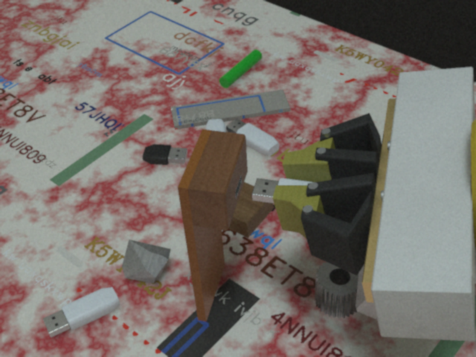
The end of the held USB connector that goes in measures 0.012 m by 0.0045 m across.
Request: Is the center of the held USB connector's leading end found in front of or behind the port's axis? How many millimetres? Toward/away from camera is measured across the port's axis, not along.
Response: Unclear from this view: probably between 4 mm in front and 7 mm behind. A closer look or another angle would help.

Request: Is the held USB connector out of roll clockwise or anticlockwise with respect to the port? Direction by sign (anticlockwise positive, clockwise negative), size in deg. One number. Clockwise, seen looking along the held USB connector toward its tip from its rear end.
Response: 0

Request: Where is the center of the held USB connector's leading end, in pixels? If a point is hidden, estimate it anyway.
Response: (254, 189)

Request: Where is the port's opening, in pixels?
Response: (238, 186)

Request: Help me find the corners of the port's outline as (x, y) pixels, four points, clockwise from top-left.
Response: (241, 175), (241, 181), (235, 198), (235, 192)

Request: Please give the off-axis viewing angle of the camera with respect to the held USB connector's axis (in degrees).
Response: 80

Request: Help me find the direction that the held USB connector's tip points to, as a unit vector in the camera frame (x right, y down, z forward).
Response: [-0.97, -0.13, 0.20]

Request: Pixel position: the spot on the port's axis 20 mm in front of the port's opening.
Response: (277, 192)

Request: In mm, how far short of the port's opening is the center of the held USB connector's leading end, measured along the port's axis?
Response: 8 mm

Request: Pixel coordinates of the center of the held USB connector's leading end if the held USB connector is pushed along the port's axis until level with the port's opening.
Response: (238, 186)

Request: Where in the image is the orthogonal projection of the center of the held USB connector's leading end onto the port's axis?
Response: (254, 189)
